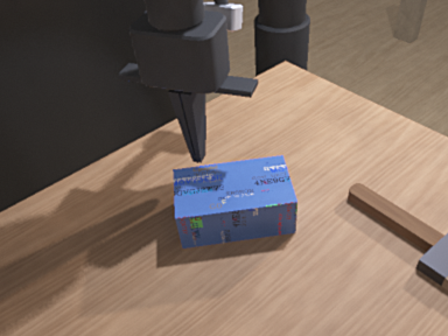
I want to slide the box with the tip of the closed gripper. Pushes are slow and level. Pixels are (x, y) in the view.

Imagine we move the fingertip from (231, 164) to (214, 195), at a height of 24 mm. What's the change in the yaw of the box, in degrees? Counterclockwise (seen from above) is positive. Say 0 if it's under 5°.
26

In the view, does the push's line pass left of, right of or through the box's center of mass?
Left of it

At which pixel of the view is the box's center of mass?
(233, 200)
